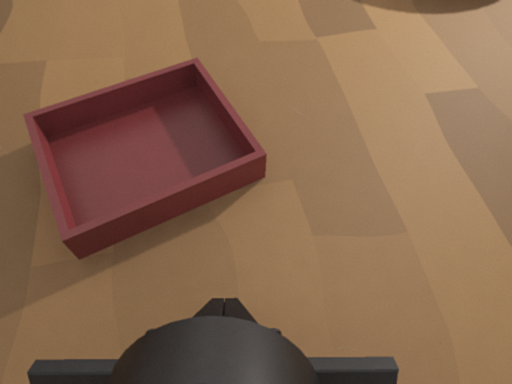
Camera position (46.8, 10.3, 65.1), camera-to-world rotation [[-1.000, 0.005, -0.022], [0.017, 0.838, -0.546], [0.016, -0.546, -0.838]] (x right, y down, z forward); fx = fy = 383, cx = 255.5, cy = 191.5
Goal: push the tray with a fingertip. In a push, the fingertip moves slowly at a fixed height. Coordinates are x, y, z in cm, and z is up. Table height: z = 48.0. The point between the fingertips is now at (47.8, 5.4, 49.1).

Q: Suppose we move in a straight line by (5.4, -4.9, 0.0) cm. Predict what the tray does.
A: It slides, and turns clockwise by about 10° (seen from above).
